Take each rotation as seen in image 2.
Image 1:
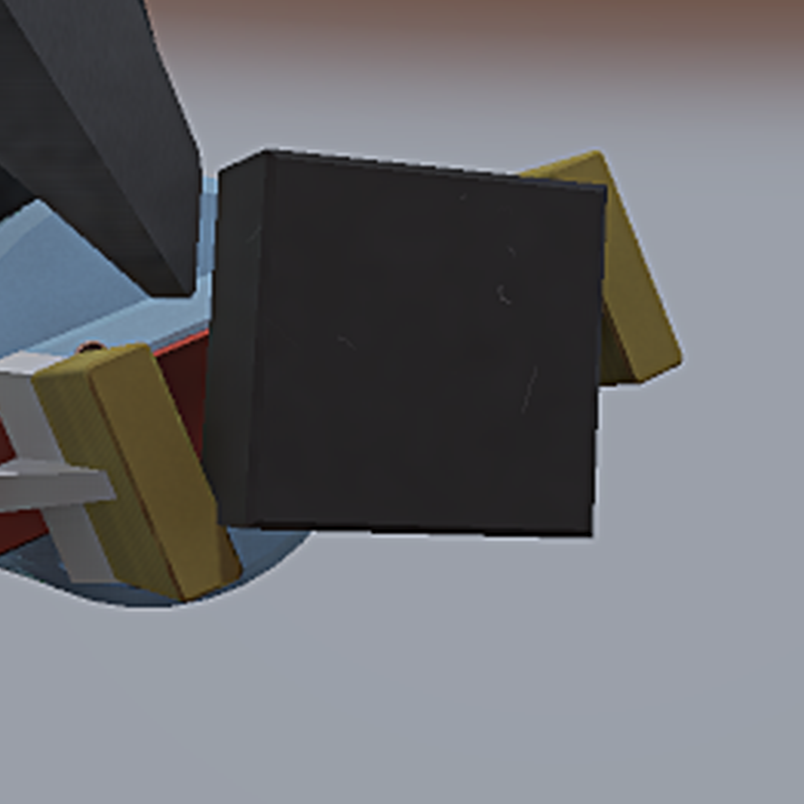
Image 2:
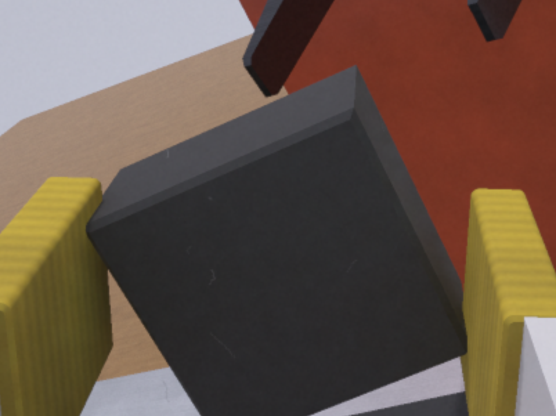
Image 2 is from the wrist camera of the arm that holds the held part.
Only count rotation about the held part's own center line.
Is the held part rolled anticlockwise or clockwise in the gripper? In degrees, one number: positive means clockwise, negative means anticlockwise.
-27
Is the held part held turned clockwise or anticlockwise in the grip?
Anticlockwise
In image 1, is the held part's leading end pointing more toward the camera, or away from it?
Toward
